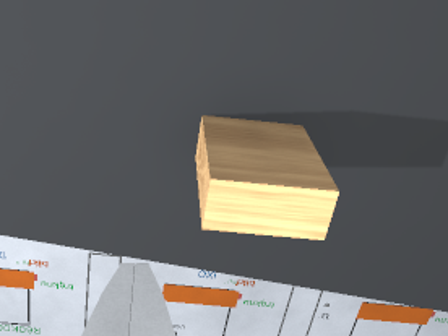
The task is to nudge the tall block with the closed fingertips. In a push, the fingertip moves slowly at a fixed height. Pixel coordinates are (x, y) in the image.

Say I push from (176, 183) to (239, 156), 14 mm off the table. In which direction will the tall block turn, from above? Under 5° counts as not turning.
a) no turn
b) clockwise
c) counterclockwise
b
